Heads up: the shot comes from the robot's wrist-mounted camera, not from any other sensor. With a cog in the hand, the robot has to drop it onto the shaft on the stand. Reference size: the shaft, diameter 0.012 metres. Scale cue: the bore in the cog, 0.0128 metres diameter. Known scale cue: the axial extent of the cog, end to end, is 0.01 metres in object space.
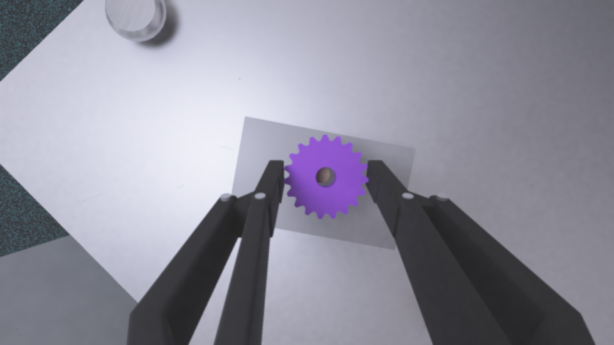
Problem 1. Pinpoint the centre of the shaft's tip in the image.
(320, 174)

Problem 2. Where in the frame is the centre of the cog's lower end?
(324, 176)

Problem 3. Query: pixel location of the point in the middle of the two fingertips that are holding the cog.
(325, 172)

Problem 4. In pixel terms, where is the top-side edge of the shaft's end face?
(320, 165)

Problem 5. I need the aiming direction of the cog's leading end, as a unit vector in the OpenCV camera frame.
[0.00, -0.05, 1.00]

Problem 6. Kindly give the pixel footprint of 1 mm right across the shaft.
1.5

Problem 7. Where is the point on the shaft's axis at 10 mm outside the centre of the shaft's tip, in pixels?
(321, 175)

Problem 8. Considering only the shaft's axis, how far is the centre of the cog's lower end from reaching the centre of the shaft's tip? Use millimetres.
Unclear when looking along the axis: about 2 to 21 mm. A side view would settle it.

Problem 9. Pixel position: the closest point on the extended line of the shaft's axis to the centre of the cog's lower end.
(321, 174)

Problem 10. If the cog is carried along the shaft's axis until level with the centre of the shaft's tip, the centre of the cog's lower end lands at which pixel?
(324, 175)

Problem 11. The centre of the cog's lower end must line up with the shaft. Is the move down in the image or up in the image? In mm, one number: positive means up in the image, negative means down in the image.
1.1

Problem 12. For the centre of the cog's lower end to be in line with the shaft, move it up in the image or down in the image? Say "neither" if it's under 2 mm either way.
neither

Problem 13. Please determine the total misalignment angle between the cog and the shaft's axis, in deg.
1 degree
